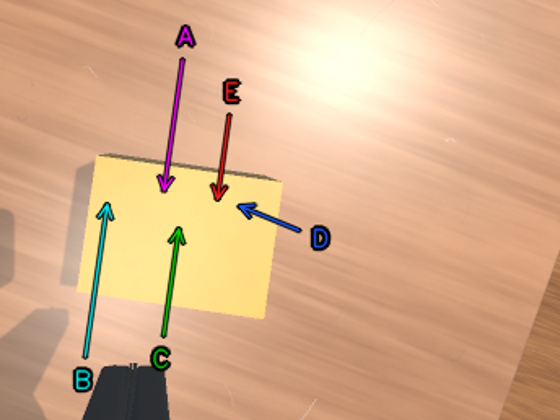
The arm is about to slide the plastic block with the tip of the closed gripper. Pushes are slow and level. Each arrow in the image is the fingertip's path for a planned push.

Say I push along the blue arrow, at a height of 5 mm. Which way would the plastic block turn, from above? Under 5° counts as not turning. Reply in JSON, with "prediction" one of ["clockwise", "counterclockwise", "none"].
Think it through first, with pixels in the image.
The push goes from (299, 230) to (240, 206).
In the image, it goes mostly left.
The center of mass is at (179, 228). Projected to the push's height, it's at (179, 222).
The push's line passes above the center of mass.
Pushing left, above the center of mass, turns it counterclockwise.
Answer: {"prediction": "counterclockwise"}
